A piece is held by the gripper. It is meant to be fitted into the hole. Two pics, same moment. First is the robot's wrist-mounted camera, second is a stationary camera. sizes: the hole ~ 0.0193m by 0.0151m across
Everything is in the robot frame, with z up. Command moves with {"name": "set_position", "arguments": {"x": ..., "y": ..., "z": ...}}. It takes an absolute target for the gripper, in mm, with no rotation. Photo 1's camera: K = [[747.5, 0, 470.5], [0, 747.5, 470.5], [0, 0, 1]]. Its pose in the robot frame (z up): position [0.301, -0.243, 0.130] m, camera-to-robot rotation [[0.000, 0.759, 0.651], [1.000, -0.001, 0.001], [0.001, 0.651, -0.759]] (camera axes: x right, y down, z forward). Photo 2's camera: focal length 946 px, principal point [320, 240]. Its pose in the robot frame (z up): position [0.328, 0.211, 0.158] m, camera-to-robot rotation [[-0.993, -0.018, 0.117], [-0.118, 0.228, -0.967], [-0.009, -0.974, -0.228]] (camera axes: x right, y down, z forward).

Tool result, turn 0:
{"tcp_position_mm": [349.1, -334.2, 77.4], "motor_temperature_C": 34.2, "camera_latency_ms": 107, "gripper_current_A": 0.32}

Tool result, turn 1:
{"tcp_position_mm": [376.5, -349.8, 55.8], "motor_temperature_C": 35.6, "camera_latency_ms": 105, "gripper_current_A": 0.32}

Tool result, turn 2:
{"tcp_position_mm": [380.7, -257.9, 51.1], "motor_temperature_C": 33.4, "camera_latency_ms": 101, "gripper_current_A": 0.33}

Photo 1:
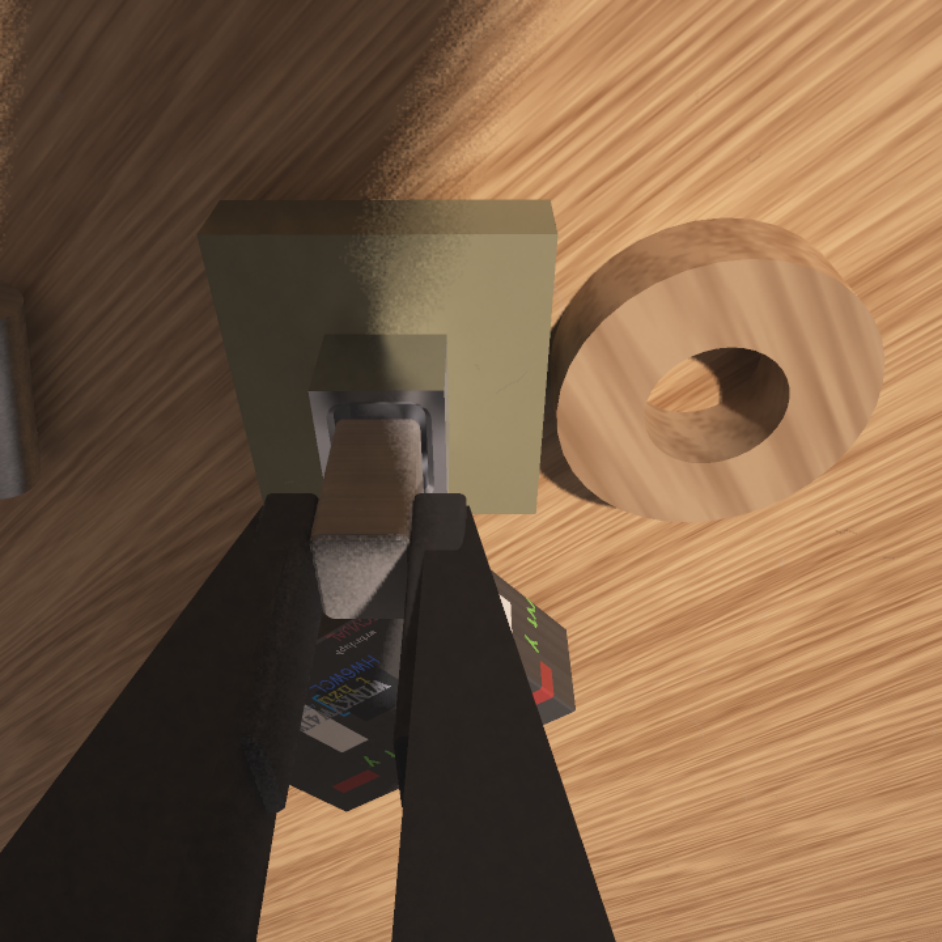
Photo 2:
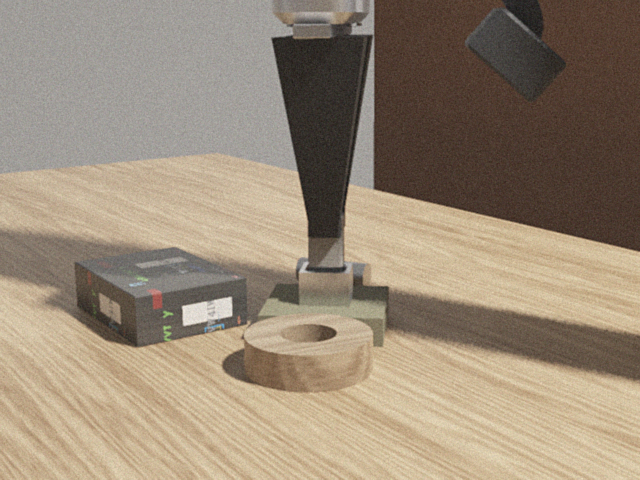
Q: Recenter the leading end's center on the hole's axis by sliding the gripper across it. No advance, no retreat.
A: {"name": "set_position", "arguments": {"x": 380.8, "y": -257.9, "z": 51.1}}

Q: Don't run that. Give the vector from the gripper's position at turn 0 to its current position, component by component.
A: [31.6, 76.3, -26.3]

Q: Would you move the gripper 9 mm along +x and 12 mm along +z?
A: {"name": "set_position", "arguments": {"x": 389.7, "y": -257.9, "z": 63.1}}
